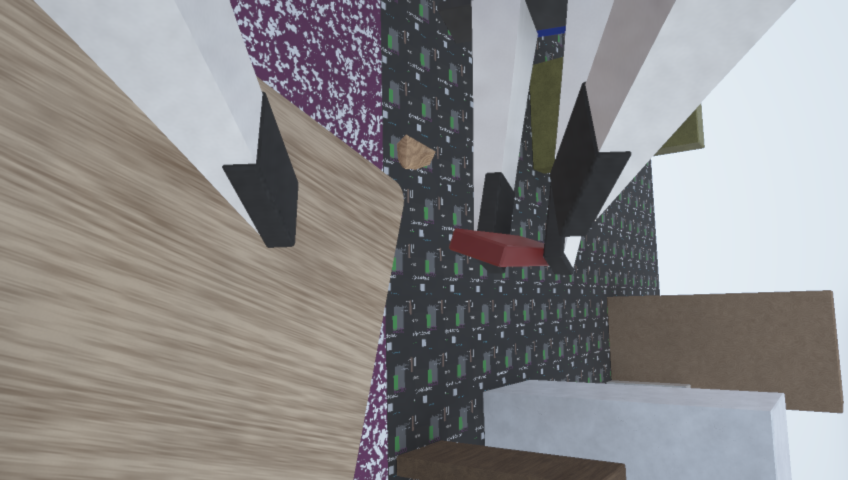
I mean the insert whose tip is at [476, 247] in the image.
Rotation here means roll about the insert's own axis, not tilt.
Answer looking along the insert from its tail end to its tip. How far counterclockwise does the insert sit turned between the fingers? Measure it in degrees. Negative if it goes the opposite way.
+18

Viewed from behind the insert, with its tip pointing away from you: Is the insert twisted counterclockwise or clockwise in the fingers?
Counterclockwise

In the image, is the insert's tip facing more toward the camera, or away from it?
Toward
